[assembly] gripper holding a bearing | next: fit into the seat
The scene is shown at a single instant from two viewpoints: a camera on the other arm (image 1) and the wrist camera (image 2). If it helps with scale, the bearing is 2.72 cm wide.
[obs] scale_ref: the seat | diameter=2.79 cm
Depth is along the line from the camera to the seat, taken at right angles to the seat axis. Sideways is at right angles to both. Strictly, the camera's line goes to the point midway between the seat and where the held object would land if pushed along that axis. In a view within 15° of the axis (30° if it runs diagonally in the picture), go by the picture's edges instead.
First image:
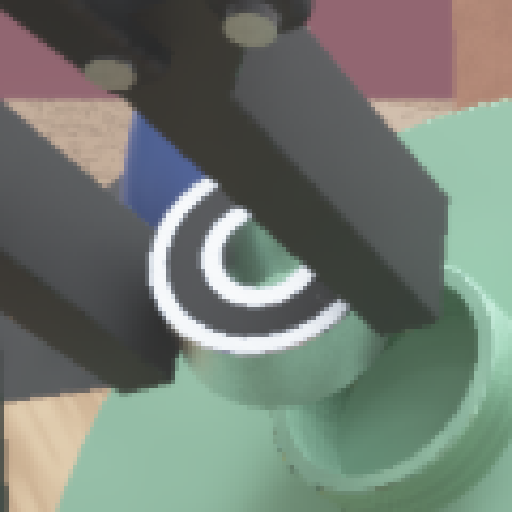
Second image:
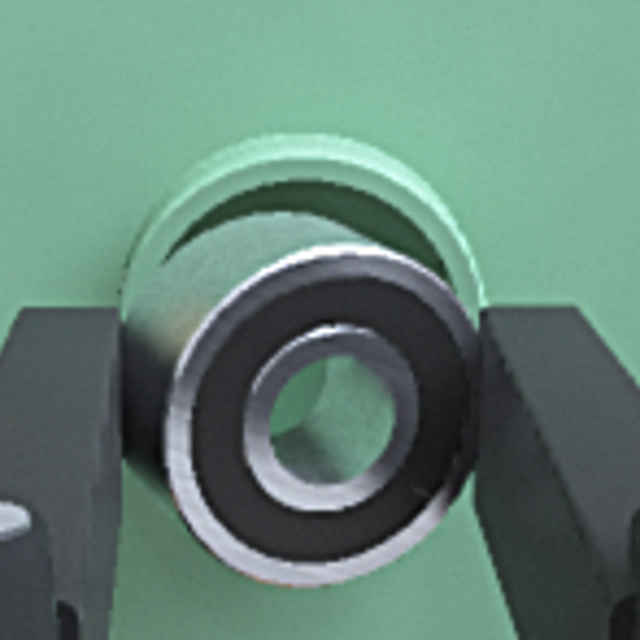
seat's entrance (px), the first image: (379, 372)
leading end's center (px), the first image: (286, 308)
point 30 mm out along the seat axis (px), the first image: (245, 253)
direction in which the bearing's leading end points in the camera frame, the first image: [0.13, 0.58, 0.80]
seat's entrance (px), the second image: (302, 333)
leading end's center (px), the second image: (268, 376)
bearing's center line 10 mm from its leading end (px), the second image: (318, 412)
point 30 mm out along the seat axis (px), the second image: (320, 445)
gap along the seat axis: 16.3 mm
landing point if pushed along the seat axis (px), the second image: (263, 321)
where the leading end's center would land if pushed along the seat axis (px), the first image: (356, 369)
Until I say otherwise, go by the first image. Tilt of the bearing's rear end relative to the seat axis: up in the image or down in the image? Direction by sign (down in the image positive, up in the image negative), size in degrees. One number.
-15
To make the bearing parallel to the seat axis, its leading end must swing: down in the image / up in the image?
up
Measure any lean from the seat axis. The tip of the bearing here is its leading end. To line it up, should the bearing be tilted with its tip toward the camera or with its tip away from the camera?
Tilt it 15° with its tip toward the camera.
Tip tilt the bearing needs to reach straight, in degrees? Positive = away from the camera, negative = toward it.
-15°
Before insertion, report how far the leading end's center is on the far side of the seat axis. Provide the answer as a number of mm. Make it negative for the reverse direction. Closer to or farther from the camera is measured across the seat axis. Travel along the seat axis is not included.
3.3
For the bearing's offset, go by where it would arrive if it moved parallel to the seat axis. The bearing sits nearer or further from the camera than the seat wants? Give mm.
Further, 3.3 mm.
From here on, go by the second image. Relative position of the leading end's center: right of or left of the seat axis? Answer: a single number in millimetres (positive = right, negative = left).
-3.3
